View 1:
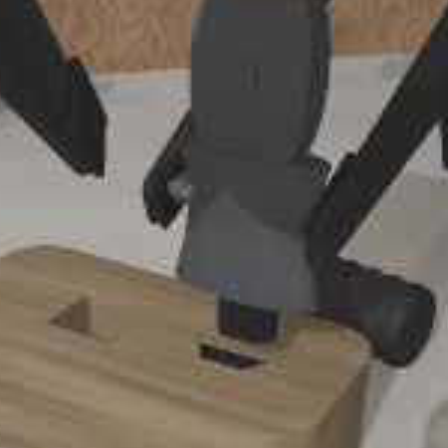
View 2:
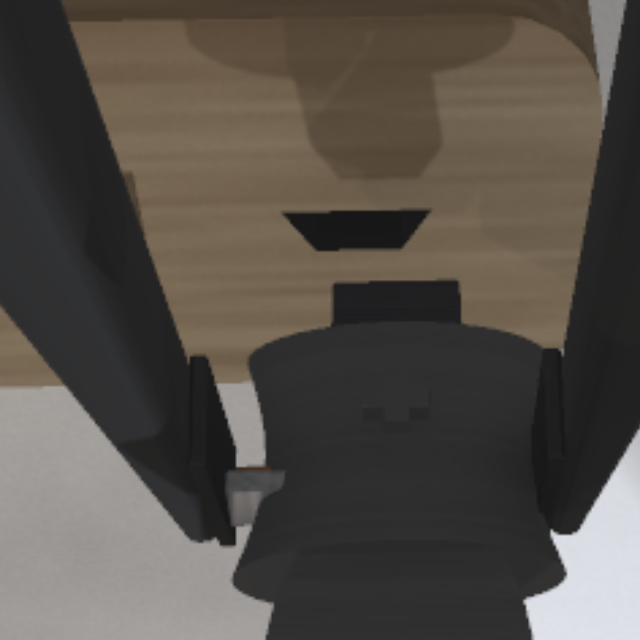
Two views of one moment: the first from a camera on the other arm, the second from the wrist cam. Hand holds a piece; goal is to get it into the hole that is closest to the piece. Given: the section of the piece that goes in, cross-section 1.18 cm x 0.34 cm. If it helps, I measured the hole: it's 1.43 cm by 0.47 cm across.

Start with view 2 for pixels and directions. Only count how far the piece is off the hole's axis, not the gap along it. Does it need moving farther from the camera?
No.

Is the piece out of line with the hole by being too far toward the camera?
No

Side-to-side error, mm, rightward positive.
4 mm

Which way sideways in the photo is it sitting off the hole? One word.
right

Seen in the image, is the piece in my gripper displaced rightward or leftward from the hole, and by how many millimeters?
Rightward, 4 mm
